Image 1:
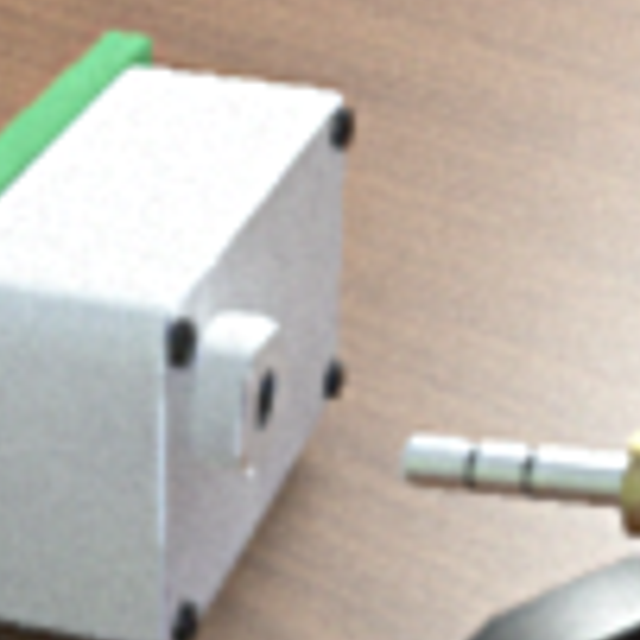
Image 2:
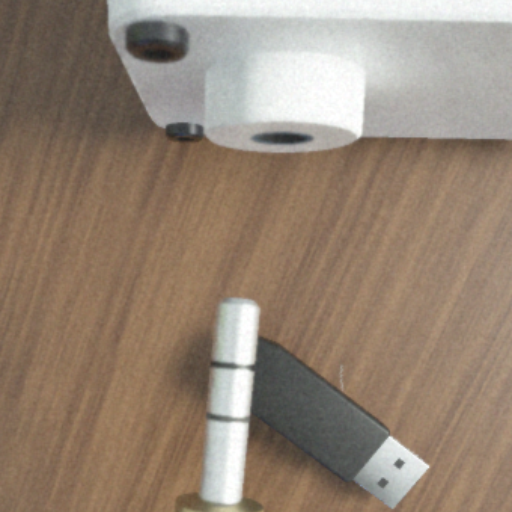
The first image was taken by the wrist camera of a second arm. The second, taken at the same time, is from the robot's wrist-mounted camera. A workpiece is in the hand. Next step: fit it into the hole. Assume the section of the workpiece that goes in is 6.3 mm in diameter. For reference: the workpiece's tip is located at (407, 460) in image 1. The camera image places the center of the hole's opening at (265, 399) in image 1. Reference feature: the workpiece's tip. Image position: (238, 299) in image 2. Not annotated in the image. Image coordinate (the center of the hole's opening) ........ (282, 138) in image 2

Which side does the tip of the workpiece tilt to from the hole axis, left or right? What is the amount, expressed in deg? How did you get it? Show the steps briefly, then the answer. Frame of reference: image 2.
Tip at (238, 299)
20 mm back along its center line: (225, 436)
If it were straight, that would be at (236, 433)
The difference has a component of 9.9 px left
At about 6.69 px/mm, that's 9.9 / 6.69 = 1.5 mm
Its back end leans asin(1.5 / 20) = 4° that way, so its tip points right
Answer: right, 4°
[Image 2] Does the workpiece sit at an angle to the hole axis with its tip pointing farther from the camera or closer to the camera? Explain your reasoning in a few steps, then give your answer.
Tip at (238, 299)
20 mm back along its center line: (225, 436)
If it were straight, that would be at (236, 433)
The difference has a component of 4.9 px closer to the camera
At about 1.83 px/mm, that's 4.9 / 1.83 = 2.7 mm
Its back end leans asin(2.7 / 20) = 8° that way, so its tip points farther from the camera
Answer: farther
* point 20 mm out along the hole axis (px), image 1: (409, 424)
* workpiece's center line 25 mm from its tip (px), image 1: (595, 480)
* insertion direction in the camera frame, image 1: [-0.95, -0.18, 0.27]
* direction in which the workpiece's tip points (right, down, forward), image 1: [-0.91, -0.11, 0.40]
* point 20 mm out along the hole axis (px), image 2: (277, 292)
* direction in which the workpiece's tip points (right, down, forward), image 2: [0.09, -0.99, -0.10]
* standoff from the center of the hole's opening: 21.2 mm
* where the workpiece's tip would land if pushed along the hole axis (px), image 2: (241, 141)
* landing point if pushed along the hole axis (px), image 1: (252, 433)
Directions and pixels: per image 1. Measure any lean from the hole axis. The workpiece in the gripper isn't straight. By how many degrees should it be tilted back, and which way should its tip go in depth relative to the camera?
8°, tip toward the camera
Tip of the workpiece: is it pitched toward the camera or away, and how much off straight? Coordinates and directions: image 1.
Away, 8°
